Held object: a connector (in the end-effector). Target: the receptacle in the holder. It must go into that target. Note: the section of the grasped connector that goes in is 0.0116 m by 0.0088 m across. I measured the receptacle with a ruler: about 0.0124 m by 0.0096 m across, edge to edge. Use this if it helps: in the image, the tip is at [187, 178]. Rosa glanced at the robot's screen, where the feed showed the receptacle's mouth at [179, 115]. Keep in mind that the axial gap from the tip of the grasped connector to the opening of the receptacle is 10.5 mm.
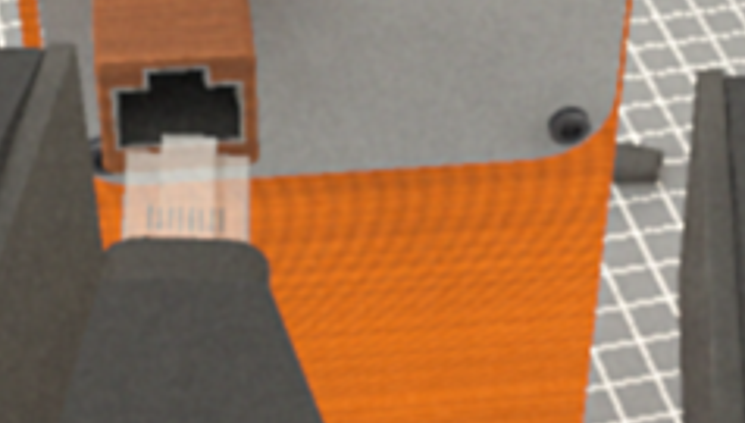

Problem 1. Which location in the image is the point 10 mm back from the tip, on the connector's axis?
[185, 247]
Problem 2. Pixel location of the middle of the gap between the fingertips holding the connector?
[180, 382]
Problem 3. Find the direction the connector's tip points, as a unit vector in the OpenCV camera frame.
[-0.11, -0.66, 0.74]
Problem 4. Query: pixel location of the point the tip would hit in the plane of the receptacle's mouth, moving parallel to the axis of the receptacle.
[182, 110]
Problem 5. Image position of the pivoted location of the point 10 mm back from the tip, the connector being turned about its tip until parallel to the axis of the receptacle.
[192, 248]
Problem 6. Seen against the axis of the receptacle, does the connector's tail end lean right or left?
Left
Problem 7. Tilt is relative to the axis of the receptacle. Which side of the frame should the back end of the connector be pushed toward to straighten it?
Right
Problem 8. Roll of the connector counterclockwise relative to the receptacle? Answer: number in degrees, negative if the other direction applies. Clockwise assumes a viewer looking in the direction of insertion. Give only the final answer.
-4.5
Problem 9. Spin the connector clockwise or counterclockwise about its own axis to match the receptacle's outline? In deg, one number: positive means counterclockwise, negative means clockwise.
4.5
